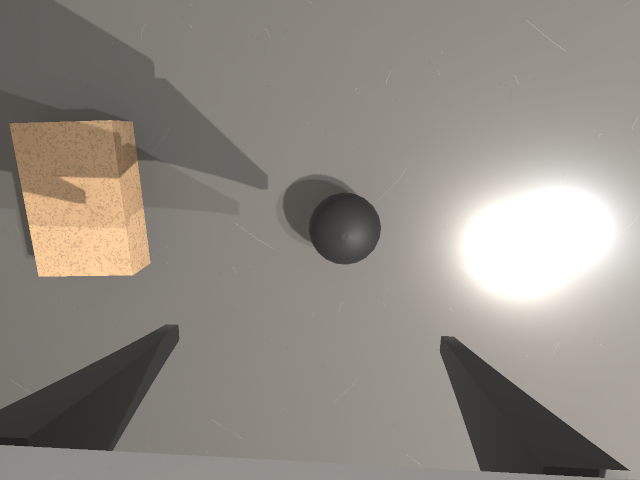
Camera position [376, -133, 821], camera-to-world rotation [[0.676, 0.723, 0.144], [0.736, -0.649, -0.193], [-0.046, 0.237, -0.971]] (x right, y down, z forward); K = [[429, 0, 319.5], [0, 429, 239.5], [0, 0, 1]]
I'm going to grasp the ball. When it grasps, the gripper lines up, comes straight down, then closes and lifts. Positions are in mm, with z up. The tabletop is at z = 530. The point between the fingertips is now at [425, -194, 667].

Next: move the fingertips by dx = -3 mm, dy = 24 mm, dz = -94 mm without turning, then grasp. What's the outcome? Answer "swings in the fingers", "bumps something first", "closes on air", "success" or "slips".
slips
